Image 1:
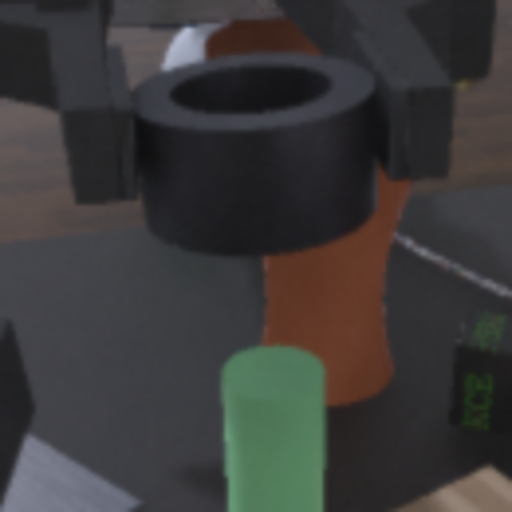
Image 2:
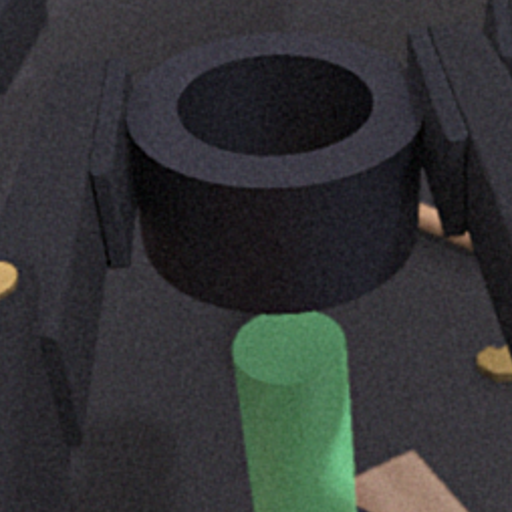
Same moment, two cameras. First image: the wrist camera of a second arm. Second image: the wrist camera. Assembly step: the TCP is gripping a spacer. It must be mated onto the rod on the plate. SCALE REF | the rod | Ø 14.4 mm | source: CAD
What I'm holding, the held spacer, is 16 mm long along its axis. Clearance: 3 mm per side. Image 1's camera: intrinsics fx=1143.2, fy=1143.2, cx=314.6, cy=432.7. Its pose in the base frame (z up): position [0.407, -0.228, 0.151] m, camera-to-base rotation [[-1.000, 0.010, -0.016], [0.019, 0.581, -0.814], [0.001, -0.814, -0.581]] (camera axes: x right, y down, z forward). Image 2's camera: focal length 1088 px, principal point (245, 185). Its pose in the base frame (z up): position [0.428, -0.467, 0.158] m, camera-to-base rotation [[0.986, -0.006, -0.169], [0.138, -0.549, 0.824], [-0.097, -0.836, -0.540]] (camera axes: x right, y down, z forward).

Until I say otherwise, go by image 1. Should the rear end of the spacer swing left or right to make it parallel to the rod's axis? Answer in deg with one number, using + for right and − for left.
3
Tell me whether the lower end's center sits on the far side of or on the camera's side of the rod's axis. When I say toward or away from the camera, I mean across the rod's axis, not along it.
far side
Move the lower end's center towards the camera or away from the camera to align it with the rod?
towards
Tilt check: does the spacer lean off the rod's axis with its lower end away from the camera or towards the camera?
towards
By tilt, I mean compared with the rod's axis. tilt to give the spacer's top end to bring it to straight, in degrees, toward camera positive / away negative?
+2°
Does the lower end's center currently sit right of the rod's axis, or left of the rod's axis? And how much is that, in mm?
left, 1.0 mm
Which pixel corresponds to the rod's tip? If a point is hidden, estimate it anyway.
(273, 372)
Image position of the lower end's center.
(261, 208)
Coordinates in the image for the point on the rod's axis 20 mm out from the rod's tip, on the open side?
(270, 242)
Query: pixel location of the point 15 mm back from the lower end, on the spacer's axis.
(251, 95)
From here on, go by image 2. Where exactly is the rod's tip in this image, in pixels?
(288, 344)
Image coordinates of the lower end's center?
(279, 224)
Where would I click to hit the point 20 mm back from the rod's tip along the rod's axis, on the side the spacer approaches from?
(276, 216)
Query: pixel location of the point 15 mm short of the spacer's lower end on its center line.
(275, 109)
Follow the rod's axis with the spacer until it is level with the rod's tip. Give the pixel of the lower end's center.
(294, 372)
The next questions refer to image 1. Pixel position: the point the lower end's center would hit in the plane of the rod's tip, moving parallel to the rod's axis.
(265, 353)
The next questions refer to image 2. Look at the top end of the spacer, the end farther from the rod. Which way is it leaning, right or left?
Right
